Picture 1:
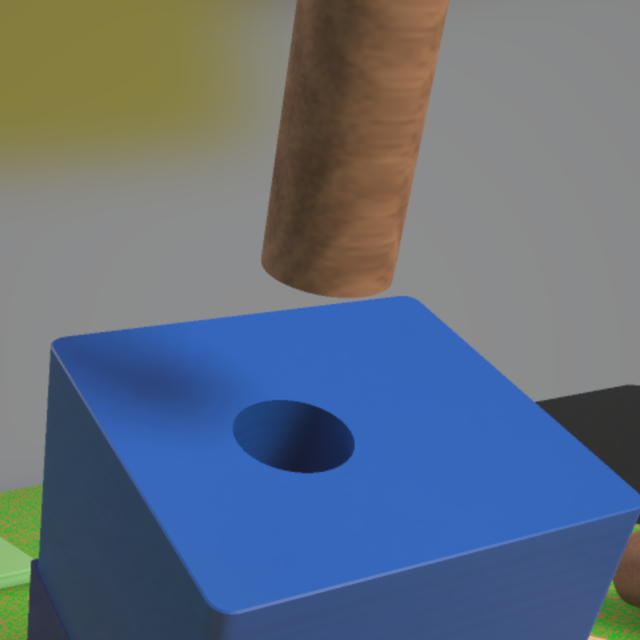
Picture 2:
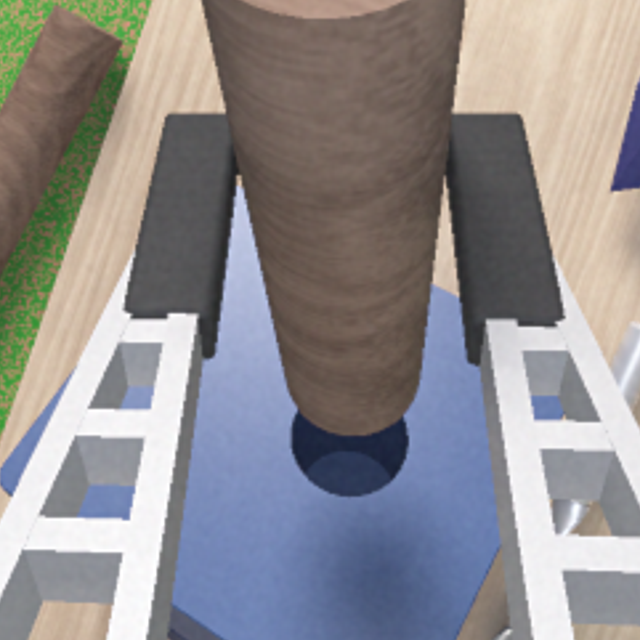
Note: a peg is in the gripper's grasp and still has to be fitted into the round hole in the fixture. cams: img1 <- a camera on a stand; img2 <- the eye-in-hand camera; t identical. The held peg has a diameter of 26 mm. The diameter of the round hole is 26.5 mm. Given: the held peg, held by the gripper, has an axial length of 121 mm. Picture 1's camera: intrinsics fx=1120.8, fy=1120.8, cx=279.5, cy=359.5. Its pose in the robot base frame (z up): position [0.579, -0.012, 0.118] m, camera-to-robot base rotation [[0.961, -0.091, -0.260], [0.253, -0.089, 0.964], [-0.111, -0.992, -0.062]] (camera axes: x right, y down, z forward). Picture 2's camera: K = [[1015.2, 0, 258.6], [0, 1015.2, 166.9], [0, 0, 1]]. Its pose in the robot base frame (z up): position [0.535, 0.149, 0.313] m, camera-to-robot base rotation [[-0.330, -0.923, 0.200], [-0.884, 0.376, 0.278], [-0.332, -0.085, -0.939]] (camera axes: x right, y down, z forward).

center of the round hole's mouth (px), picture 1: (293, 434)
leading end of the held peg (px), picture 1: (327, 268)
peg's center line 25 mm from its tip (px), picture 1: (347, 145)
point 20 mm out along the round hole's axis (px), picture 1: (309, 355)
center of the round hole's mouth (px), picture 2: (349, 437)
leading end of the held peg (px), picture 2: (352, 368)
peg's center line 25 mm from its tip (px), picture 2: (349, 318)
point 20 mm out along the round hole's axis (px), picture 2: (350, 406)
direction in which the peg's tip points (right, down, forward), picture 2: [0.10, 0.51, 0.85]
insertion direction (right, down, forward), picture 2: [0.06, 0.55, 0.84]
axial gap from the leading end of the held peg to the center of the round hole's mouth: 40.2 mm
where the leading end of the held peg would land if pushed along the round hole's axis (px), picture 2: (349, 436)
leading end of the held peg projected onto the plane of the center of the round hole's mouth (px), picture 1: (294, 435)

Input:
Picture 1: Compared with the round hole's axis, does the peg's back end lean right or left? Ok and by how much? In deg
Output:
1 degree left

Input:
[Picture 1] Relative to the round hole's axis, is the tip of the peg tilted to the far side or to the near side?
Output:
near side
